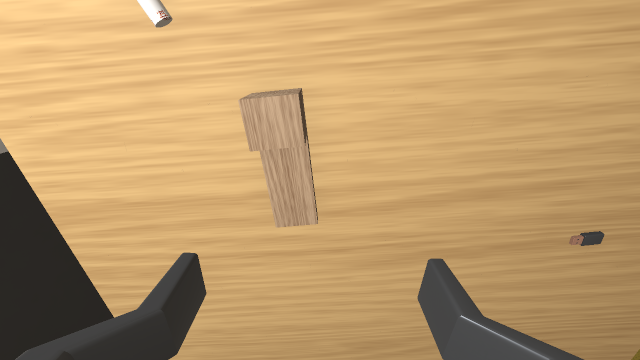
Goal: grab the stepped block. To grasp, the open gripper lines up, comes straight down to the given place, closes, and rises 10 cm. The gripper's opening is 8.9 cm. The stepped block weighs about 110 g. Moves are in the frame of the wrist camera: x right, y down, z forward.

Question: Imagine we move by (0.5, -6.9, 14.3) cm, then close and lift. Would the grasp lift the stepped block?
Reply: No
